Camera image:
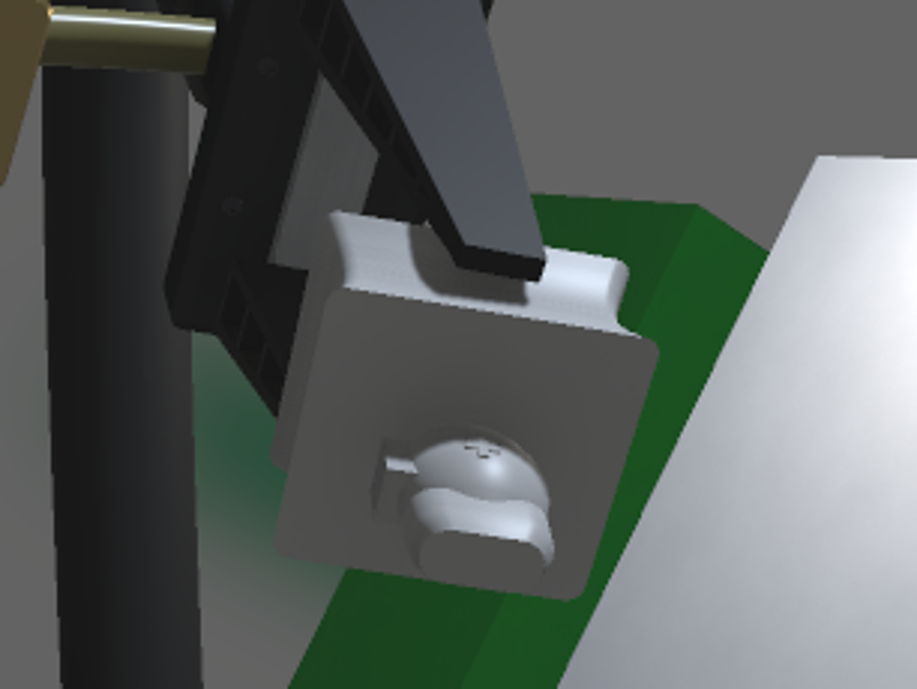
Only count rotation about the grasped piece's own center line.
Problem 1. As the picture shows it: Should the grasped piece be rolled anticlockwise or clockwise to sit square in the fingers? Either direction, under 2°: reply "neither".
Clockwise
